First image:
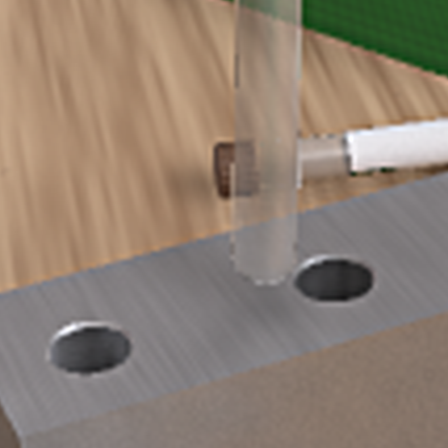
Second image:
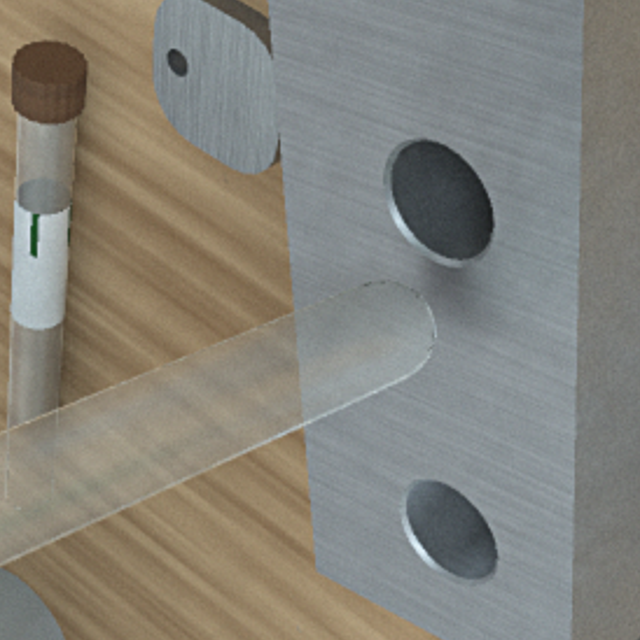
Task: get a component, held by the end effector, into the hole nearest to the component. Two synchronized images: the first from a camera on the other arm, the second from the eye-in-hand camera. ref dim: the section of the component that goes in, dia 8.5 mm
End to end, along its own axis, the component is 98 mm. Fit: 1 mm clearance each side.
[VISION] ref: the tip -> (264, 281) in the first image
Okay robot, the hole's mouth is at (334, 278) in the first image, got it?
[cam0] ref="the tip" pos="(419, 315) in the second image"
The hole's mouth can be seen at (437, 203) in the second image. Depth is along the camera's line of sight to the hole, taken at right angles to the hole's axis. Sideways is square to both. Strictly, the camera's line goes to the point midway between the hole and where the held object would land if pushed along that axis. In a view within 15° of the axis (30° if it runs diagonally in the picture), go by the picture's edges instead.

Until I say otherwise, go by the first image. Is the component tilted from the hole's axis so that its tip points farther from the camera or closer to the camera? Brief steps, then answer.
If it were straight, the component would be seen about 56° from end-on
It's seen about 65° from end-on
Its tail end leans 65 - 56 = 9° farther from the camera, so its tip points closer to the camera
Answer: closer
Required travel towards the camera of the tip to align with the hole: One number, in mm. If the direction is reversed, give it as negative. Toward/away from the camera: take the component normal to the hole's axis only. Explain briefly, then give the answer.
The first image: tip at (264, 281), hole at (334, 278)
The second image: tip at (419, 315), hole at (437, 203)
Let g be the gap along the axis, d the offset away from the first image's camera, and s the offset to the right in the first image
s ≈ -9.3 mm
In the first image it looks -0.3 mm out along the axis: 0.83 g + 0.55 d + 0.01 s = -0.3
In the second image it looks 6.9 mm across the axis (down is positive): -0.91 d - 0.4 s = 6.9
Solving: g = 2.1 mm, d = -3.5 mm
Answer: -3.5
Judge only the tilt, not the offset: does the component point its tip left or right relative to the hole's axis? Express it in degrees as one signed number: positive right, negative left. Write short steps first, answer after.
Tip at (264, 281)
30 mm back along its center line: (267, 64)
If it were straight, that would be at (255, 79)
The difference has a component of 12.4 px right
At about 7.89 px/mm, that's 12.4 / 7.89 = 1.6 mm
Its tail end leans asin(1.6 / 30) = 3° that way, so its tip points left
Answer: -3
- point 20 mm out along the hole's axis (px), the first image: (330, 146)
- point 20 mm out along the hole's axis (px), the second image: (267, 315)
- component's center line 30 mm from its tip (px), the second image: (122, 445)
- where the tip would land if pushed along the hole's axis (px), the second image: (435, 304)
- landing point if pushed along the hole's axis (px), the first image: (264, 295)
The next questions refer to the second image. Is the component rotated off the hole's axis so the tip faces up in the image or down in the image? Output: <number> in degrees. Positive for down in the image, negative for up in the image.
+9
